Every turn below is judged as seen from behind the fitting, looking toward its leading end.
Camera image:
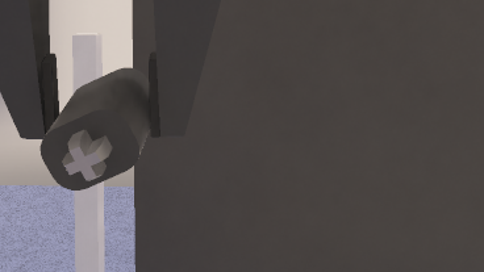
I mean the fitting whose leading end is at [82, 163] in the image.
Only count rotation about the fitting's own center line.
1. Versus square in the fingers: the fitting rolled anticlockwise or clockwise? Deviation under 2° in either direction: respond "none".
clockwise
